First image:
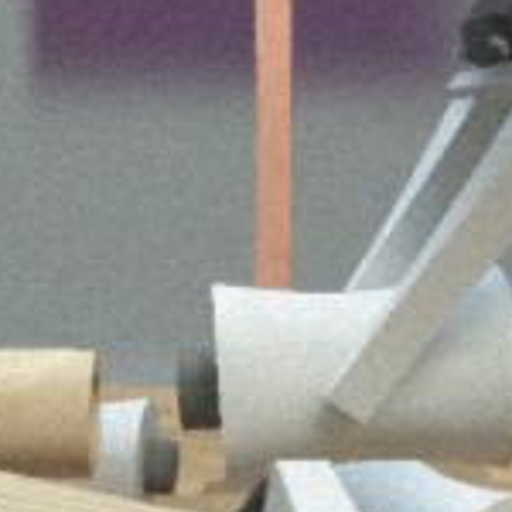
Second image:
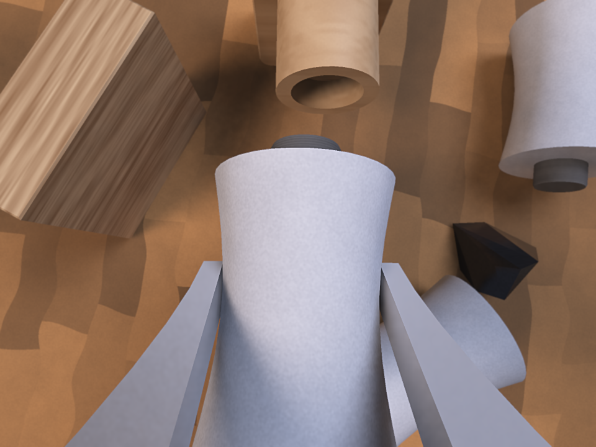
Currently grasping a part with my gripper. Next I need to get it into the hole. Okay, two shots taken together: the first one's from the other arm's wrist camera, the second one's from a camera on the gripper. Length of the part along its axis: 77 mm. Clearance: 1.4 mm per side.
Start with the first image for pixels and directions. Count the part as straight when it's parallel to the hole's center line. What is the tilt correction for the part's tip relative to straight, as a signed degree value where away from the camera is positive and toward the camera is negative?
-3°
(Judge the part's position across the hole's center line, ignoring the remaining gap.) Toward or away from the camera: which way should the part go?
Away from the camera
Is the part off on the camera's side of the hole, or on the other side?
the camera's side
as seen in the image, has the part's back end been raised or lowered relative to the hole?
it's been raised.
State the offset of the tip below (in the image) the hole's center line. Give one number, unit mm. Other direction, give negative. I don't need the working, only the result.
-6.7
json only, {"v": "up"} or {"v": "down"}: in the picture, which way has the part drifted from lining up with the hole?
{"v": "up"}
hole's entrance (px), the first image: [95, 415]
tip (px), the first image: [179, 389]
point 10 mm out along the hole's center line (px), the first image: [135, 416]
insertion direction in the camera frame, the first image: [-0.99, -0.02, 0.15]
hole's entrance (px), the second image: [327, 93]
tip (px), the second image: [305, 149]
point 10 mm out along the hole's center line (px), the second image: [327, 124]
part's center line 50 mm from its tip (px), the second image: [299, 333]
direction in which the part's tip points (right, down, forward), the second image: [0.04, -0.98, 0.21]
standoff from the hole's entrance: 20.9 mm
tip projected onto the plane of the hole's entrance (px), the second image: [306, 79]
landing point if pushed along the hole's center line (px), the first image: [92, 388]
